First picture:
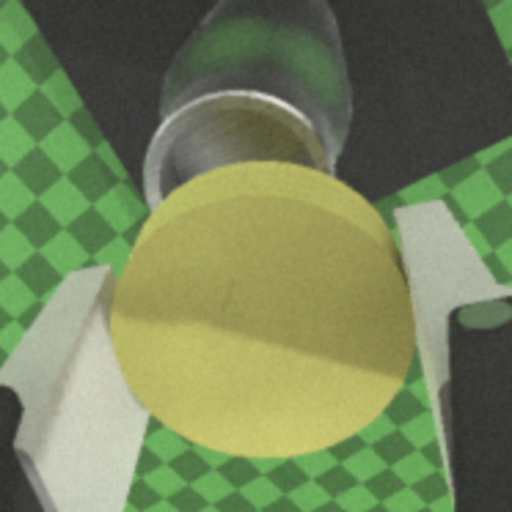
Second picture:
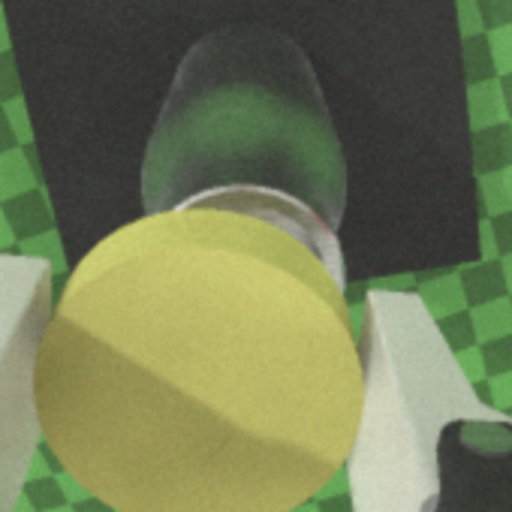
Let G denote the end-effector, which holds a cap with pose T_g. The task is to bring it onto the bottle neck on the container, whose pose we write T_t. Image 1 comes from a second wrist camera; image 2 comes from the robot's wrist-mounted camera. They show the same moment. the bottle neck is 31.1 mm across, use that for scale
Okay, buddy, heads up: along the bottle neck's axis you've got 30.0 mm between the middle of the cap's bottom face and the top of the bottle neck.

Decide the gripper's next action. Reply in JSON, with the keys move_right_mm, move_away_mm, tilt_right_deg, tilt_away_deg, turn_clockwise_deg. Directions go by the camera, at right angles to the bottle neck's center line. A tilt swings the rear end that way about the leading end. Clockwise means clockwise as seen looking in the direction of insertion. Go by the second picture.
{"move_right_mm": 4.8, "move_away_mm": 4.9, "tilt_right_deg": 0, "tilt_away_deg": 0, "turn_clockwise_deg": 0}
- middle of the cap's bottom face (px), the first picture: [266, 291]
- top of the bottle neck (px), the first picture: [237, 185]
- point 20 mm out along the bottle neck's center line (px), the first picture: [226, 235]
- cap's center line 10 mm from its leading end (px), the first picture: [262, 331]
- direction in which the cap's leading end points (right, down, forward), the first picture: [-0.01, -0.40, 0.92]
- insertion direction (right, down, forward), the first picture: [-0.01, -0.40, 0.92]
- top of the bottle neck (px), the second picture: [242, 284]
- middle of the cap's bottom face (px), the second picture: [202, 350]
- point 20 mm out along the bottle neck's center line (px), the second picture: [241, 348]
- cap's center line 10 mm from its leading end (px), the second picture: [198, 394]
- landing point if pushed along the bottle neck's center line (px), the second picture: [212, 252]
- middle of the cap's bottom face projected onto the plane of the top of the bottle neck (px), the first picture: [274, 205]
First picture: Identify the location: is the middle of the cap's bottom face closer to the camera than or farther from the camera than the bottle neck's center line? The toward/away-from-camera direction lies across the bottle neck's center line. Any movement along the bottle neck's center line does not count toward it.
farther
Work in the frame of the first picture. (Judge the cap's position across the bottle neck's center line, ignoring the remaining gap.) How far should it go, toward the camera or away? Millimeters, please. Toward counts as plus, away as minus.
+2.4 mm
